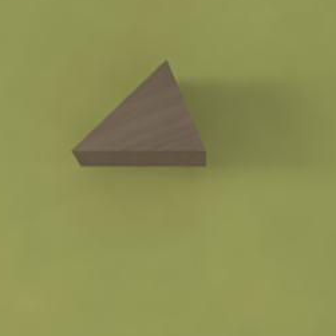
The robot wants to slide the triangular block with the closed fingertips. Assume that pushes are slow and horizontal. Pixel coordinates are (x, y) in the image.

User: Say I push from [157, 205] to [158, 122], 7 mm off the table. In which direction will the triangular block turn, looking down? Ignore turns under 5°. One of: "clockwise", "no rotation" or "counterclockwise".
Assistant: counterclockwise
